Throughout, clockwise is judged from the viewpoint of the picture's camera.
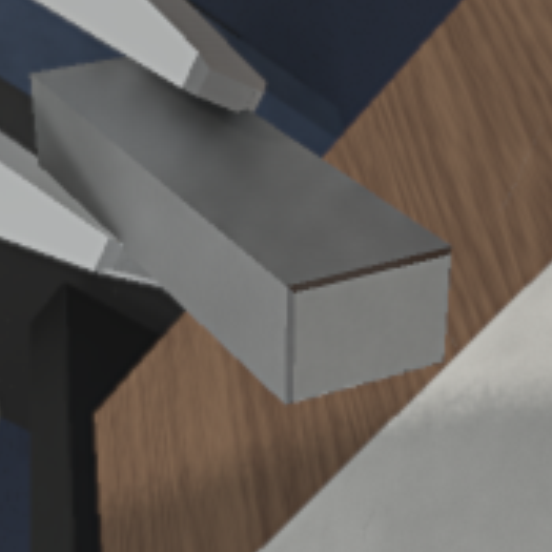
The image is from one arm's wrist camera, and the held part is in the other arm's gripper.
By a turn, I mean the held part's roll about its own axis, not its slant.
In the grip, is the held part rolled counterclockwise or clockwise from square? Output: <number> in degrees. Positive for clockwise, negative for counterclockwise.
-32
